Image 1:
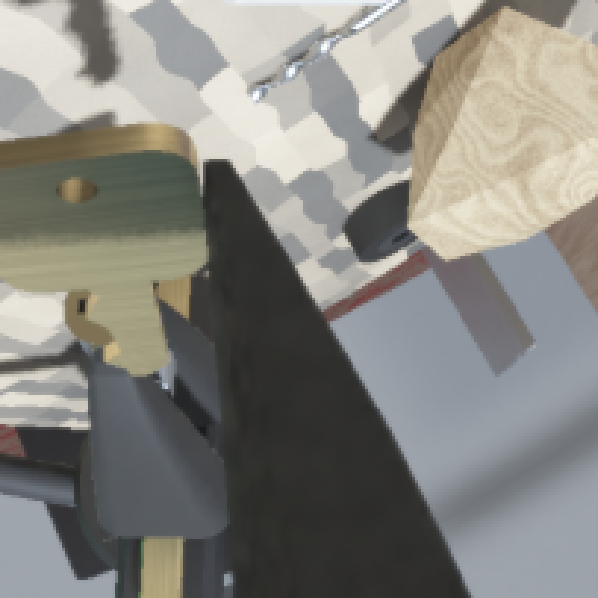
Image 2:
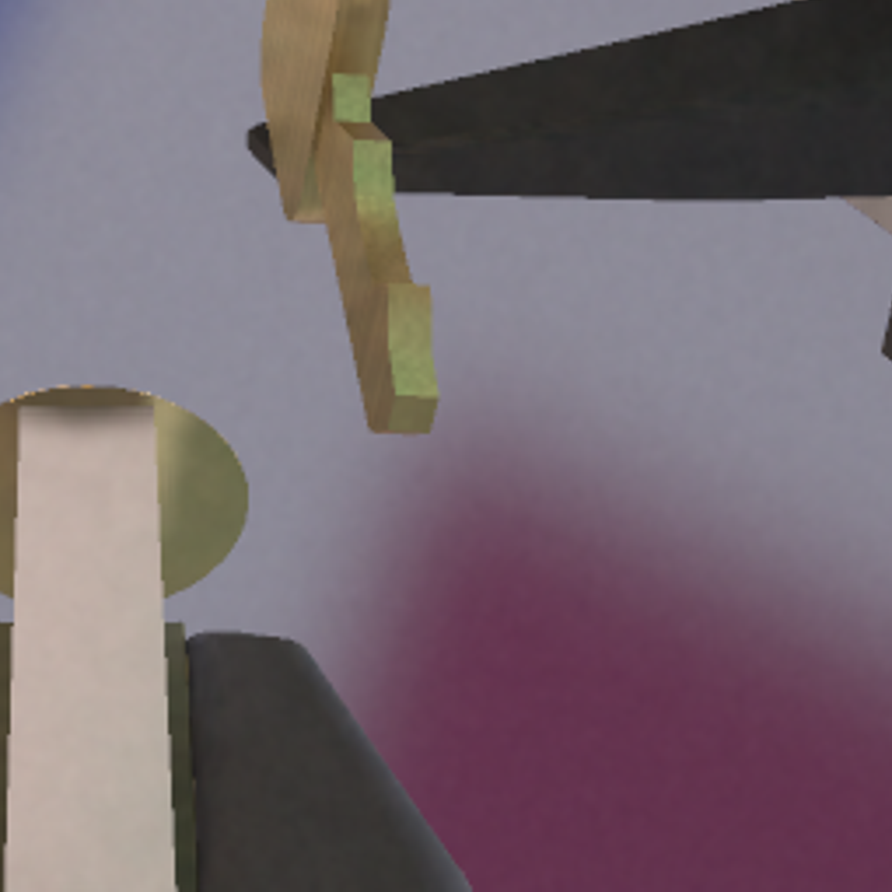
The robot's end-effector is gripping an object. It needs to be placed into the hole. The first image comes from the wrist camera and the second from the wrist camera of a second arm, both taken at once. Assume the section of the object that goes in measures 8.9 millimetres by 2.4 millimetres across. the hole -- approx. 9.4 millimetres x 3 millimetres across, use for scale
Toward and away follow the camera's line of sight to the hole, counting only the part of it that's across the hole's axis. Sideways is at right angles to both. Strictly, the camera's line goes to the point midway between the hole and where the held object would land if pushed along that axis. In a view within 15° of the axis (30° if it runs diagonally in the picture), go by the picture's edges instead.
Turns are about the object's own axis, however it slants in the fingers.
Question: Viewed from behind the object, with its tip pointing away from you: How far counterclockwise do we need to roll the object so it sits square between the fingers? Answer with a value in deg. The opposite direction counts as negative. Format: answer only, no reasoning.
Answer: -3

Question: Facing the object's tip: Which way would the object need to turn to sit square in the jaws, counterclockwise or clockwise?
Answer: Counterclockwise

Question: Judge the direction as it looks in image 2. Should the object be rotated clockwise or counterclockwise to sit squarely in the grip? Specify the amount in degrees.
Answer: Counterclockwise, 3 degrees
